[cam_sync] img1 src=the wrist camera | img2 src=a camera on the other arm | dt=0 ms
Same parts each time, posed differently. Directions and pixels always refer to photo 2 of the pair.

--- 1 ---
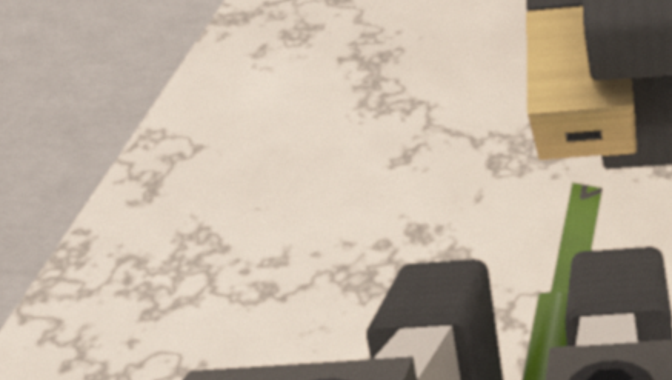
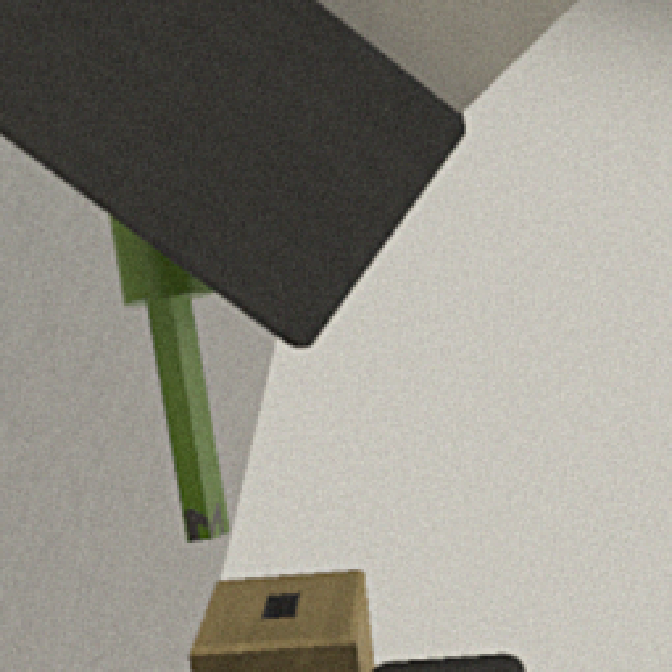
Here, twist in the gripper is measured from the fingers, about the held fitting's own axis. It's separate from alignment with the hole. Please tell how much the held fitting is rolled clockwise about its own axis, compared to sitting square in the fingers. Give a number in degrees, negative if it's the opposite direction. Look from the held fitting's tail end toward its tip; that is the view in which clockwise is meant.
+8
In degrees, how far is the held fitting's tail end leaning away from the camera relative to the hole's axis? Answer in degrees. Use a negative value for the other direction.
+13
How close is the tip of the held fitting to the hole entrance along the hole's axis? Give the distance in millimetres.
5 mm

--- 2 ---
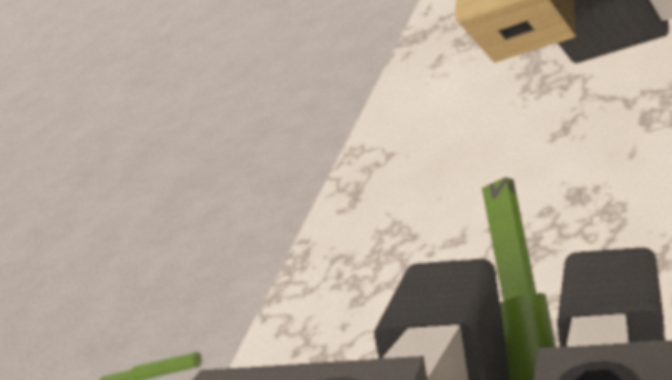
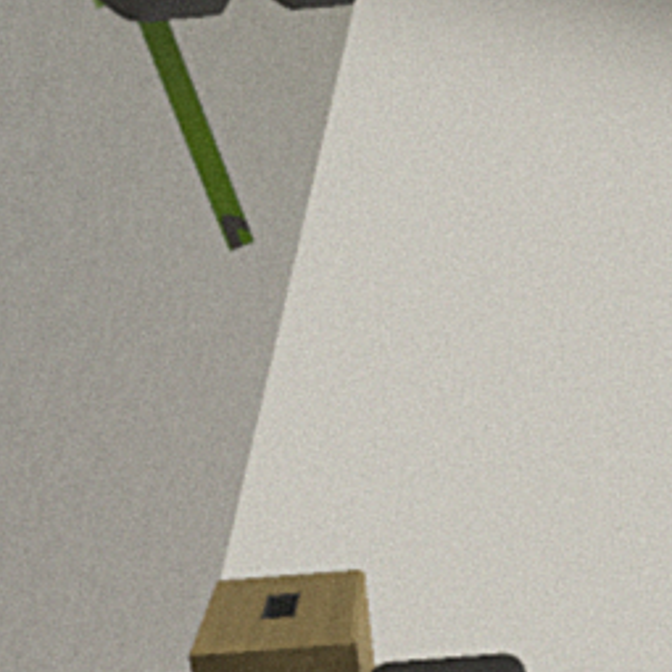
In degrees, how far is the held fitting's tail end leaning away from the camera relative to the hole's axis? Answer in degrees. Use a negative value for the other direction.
-3
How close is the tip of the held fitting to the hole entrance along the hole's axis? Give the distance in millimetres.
23 mm
